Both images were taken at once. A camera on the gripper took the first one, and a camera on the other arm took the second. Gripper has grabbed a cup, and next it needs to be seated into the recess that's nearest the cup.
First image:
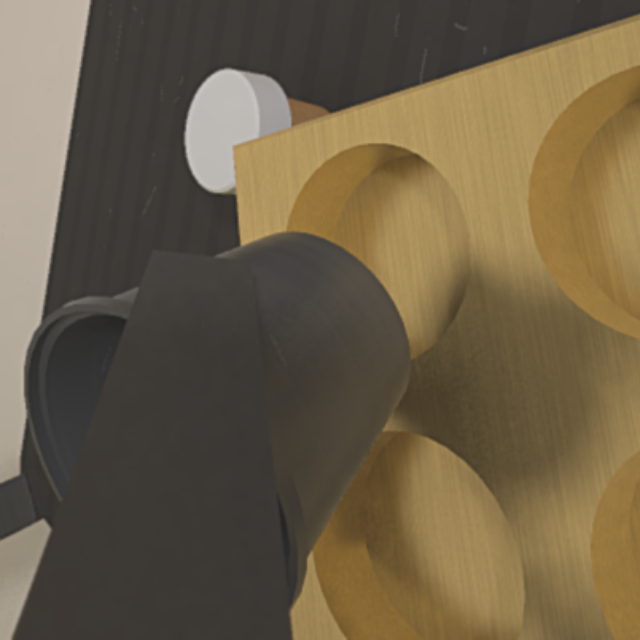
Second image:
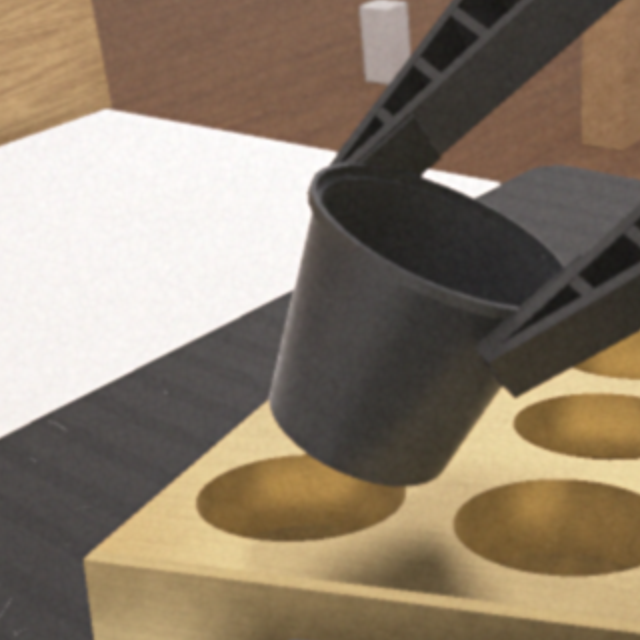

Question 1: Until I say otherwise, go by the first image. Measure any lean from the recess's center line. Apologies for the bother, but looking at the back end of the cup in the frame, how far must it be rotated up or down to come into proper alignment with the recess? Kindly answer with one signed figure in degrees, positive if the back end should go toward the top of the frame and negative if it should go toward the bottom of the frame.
+25°

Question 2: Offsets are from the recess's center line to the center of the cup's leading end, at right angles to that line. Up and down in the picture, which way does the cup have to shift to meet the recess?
Up
